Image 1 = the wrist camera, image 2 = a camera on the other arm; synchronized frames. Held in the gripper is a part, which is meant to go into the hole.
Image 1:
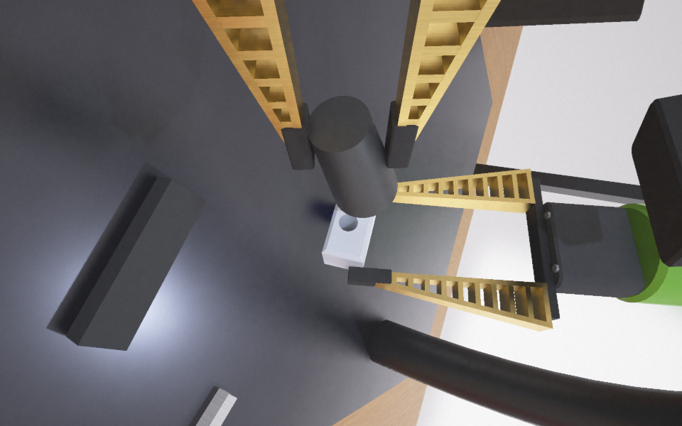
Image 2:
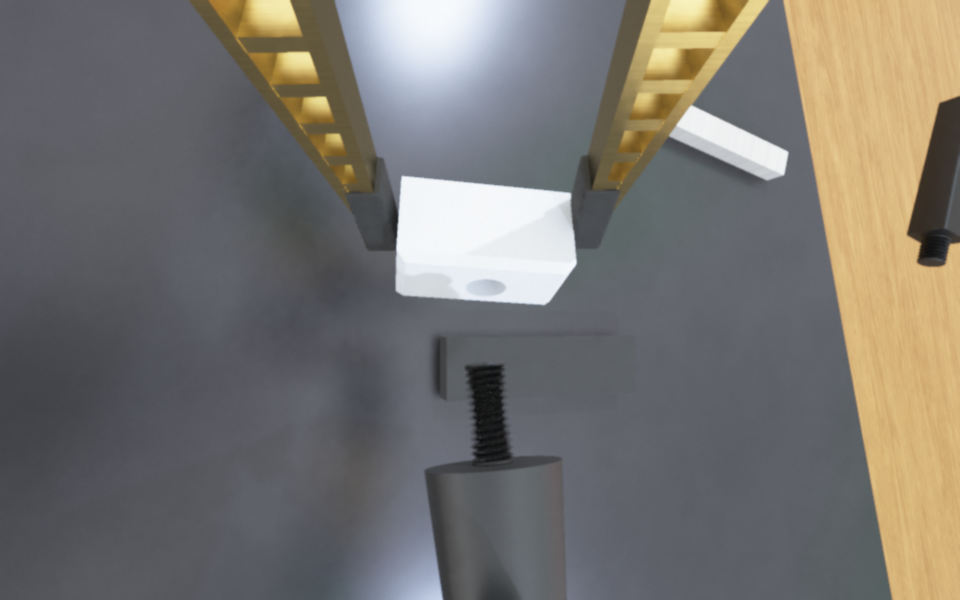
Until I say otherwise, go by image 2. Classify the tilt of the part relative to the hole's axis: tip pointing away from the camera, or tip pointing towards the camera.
Towards
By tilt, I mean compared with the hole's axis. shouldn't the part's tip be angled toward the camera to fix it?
no
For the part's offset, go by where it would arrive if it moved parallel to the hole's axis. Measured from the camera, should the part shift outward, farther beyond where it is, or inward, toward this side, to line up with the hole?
Outward
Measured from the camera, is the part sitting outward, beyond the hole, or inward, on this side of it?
Inward
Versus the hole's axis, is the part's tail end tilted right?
Yes
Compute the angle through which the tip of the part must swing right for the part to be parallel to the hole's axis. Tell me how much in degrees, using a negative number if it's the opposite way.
5
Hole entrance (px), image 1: [348, 222]
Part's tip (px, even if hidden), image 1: [371, 204]
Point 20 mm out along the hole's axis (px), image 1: [347, 208]
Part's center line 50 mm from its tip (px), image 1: [353, 159]
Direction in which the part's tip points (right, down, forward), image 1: [0.22, 0.32, 0.92]
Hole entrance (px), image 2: [485, 288]
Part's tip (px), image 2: [484, 363]
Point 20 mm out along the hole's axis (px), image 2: [486, 357]
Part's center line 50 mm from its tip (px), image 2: [504, 595]
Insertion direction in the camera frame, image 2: [0.00, -0.92, 0.38]
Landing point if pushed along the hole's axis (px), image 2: [484, 267]
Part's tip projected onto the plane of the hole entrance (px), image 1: [369, 223]
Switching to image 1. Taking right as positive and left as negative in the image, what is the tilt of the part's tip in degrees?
11°
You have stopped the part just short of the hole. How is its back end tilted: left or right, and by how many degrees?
Left, 11°
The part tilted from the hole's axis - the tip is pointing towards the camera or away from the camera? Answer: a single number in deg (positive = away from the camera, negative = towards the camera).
4
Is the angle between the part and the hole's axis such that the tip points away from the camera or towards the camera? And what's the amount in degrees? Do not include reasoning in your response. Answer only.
Away, 4°
